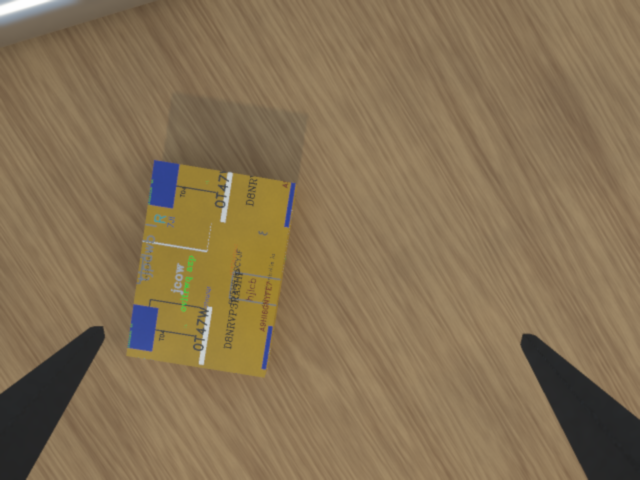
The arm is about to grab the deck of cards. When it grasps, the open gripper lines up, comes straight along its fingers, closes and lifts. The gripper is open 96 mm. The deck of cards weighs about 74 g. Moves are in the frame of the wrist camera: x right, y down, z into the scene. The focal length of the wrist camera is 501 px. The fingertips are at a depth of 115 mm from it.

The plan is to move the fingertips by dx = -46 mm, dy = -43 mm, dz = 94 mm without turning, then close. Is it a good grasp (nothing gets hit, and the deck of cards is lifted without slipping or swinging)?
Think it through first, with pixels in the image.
Open fingertips: (90, 186) and (321, 190)
Their height above the table: 24 mm
Way in: clear.
Between the pads: nothing. They close 7 mm short of it.
Answer: No

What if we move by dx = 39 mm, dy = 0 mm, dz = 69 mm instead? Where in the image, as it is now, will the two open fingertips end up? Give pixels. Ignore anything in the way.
(292, 297) and (553, 302)

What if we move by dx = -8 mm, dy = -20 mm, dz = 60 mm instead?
(153, 242) and (429, 248)

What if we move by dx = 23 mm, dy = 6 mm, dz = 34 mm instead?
(230, 332) and (551, 338)

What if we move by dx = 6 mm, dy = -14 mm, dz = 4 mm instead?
(137, 270) and (540, 278)

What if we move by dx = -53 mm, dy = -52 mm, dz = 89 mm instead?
(68, 163) and (304, 168)
